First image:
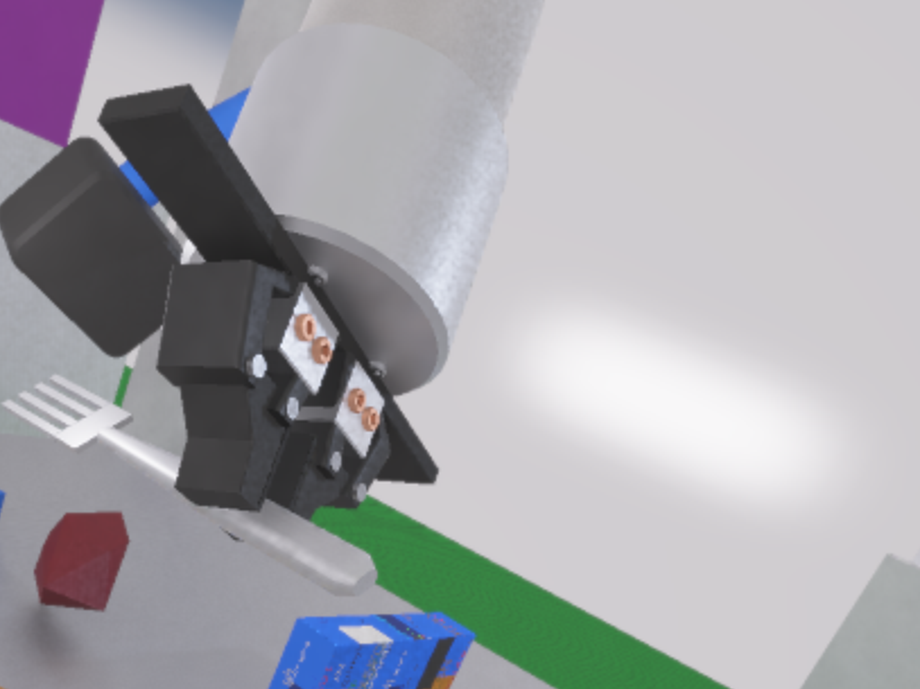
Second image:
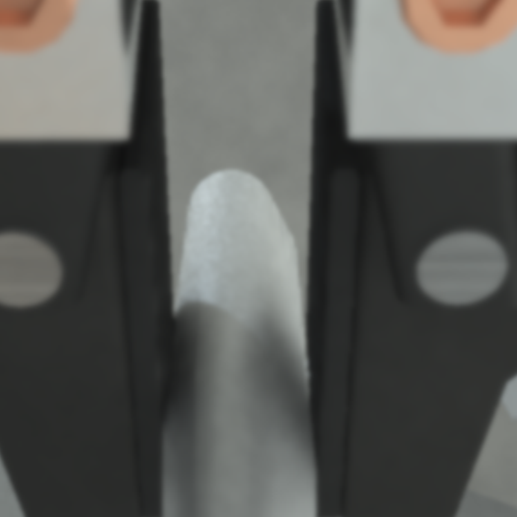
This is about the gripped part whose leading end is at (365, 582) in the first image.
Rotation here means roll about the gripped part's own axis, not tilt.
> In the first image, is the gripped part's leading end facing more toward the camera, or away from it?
toward
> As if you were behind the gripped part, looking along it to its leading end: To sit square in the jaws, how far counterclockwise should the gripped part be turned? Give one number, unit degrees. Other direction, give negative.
-27
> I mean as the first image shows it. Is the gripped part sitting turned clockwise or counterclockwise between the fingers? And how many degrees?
27 degrees clockwise
